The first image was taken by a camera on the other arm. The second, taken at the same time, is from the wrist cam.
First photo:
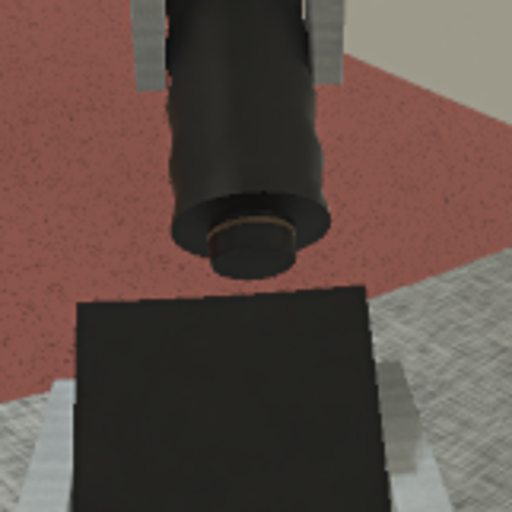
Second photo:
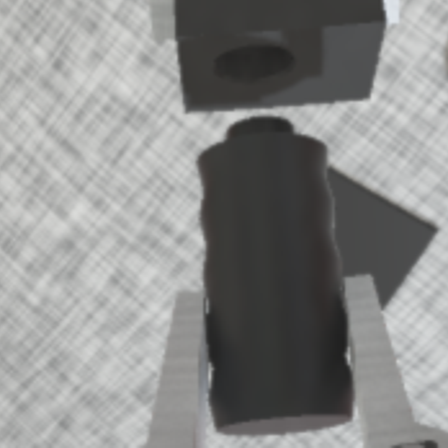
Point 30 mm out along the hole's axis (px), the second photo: [265, 209]
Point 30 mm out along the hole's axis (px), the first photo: [247, 155]
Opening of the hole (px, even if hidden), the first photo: [259, 328]
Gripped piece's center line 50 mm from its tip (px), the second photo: [281, 384]
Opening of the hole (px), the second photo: [254, 64]

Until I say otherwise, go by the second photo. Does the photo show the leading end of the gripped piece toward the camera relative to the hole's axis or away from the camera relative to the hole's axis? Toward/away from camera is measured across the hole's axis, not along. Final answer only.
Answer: Away

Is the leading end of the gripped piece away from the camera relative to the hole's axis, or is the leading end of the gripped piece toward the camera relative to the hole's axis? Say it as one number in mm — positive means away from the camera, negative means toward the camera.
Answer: 3.4
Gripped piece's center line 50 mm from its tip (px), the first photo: [233, 5]

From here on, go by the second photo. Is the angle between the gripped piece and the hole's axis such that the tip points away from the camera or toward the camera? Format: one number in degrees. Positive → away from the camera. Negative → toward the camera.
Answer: 0

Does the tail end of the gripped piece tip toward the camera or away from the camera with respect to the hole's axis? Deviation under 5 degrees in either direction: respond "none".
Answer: none
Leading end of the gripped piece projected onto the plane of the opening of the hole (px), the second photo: [255, 72]
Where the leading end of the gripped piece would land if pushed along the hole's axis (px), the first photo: [258, 337]
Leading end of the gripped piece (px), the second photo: [259, 129]
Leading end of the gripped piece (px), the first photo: [253, 264]
